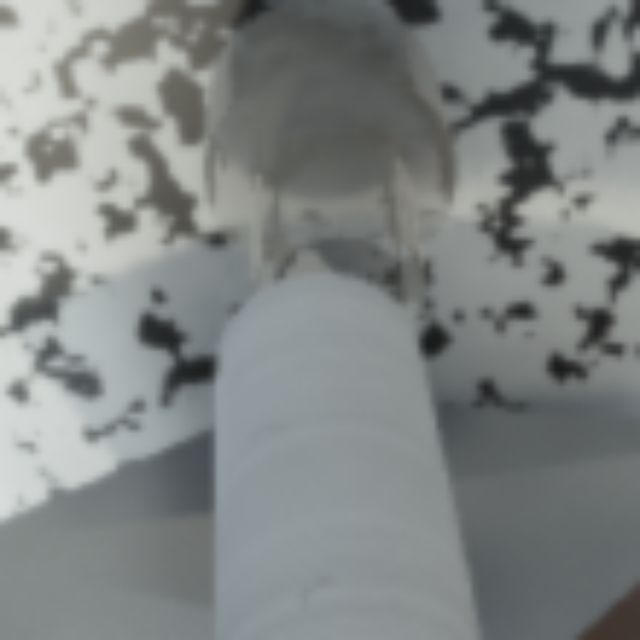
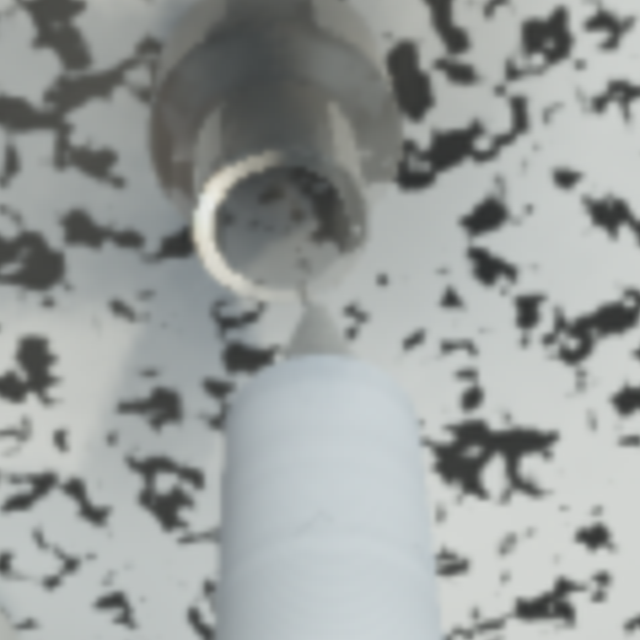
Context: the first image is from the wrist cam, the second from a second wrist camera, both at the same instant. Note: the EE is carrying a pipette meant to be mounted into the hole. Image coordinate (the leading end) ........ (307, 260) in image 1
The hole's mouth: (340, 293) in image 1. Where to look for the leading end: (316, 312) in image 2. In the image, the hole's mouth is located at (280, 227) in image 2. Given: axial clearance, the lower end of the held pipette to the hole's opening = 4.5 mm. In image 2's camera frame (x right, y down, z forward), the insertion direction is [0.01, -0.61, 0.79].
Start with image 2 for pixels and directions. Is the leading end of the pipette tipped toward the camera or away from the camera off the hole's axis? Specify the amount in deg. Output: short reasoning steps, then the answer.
If it were straight, the pipette would be seen about 30° from end-on
It's seen about 35° from end-on
Its tail end leans 35 - 30 = 5° away from the camera, so its leading end points toward the camera
Answer: Toward, 5°

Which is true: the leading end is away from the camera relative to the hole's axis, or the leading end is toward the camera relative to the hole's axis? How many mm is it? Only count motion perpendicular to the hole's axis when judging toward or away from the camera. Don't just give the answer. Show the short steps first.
Image 2: leading end at (316, 312), hole at (280, 227)
Image 1: leading end at (307, 260), hole at (340, 293)
Let g be the gap along the axis, d the offset away from image 2's camera, and s the offset to the right in image 2
s ≈ 2.8 mm
In image 2 it looks 8.4 mm out along the axis: 0.44 g + 0.9 d - 0.02 s = 8.4
In image 1 it looks -3.3 mm out along the axis: 0.57 g - 0.82 d = -3.3
Solving: g = 4.5 mm, d = 7.2 mm
Answer: Away, 7.2 mm

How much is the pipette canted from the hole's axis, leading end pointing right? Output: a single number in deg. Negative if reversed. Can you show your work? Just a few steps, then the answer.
Leading end at (316, 312)
30 mm back along its center line: (324, 530)
If it were straight, that would be at (334, 503)
The difference has a component of 11.5 px left
At about 12.69 px/mm, that's 11.5 / 12.69 = 0.9 mm
Its tail end leans asin(0.9 / 30) = 2° that way, so its leading end points right
Answer: 2
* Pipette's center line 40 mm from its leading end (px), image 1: (335, 530)
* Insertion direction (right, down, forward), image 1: [0.01, -0.61, 0.79]
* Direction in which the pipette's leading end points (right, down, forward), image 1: [-0.01, -0.53, 0.85]
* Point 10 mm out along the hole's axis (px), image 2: (283, 276)
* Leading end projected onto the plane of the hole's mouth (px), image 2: (314, 290)
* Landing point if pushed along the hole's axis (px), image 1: (306, 234)

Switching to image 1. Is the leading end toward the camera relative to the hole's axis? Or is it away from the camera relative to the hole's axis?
Toward

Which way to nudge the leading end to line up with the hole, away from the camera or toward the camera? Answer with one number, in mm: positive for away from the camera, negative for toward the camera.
7.2
